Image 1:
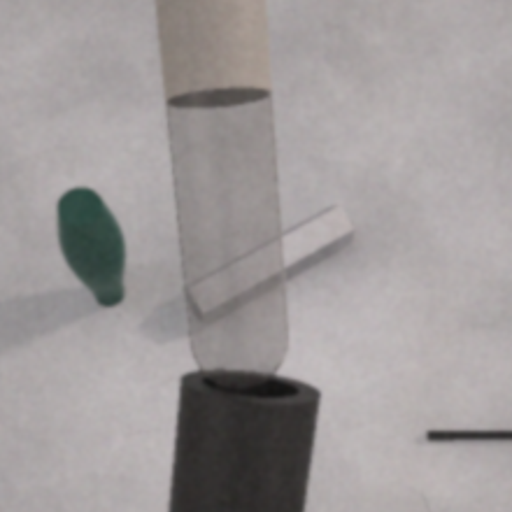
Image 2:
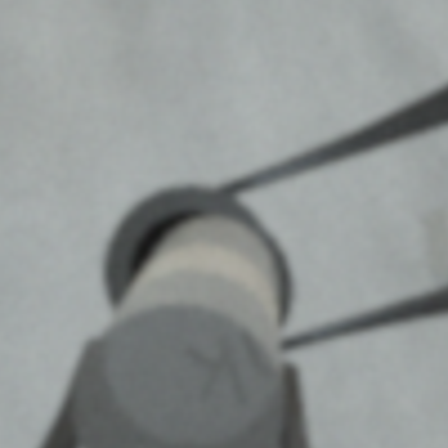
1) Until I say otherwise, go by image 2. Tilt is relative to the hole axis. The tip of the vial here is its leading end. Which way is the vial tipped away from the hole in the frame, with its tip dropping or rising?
rising

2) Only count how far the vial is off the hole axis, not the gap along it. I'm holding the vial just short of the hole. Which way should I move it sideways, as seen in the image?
Left.

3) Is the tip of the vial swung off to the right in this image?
No.

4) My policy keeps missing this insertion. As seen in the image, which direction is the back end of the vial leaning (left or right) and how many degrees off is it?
Right, 2 degrees
